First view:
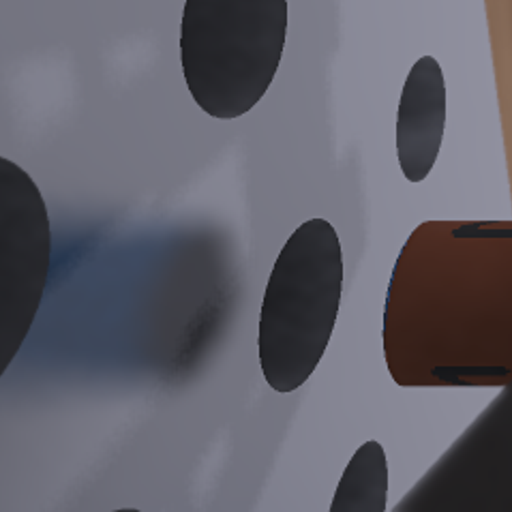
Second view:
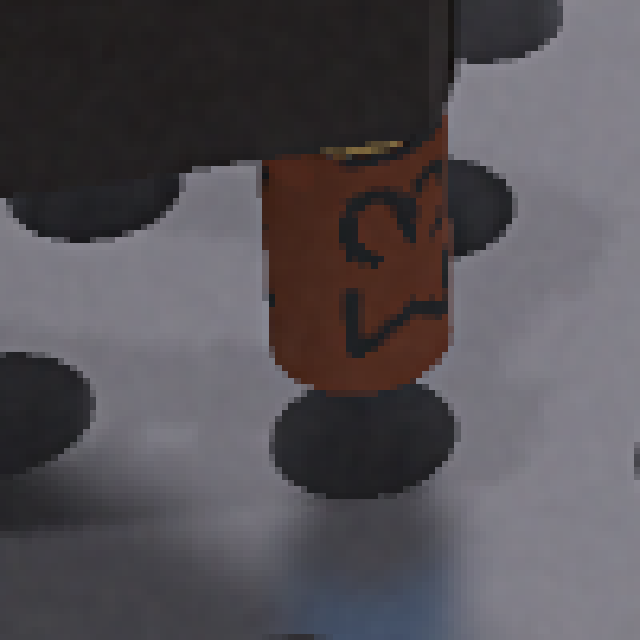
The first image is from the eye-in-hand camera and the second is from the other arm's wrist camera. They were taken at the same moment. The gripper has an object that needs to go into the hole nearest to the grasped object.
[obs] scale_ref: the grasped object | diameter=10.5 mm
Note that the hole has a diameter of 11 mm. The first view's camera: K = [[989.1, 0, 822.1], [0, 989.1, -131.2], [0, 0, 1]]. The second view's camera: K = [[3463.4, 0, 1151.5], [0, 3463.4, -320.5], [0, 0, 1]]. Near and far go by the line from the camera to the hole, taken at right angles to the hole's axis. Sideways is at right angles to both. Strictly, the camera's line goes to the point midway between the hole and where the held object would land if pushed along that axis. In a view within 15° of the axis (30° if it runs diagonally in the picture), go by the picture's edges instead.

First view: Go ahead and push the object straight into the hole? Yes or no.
Yes. It's lined up and straight, so guide it straight in.

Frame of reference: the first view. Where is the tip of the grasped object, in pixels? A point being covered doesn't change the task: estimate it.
(413,301)

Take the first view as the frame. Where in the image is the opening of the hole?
(303,302)

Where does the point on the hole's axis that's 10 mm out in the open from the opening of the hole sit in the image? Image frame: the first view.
(448,302)

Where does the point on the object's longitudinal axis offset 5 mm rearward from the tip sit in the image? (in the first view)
(485,301)

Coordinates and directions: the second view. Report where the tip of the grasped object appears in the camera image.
(361,339)

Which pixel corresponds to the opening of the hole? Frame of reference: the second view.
(364,436)

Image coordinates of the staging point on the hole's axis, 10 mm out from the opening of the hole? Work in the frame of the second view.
(358,306)

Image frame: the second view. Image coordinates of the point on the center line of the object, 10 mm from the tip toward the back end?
(355,204)

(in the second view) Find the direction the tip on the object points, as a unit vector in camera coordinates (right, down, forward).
[-0.08, 0.87, 0.49]

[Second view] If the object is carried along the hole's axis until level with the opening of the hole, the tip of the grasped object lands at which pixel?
(366,436)

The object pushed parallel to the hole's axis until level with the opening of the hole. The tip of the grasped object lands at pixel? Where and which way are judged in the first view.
(304,301)
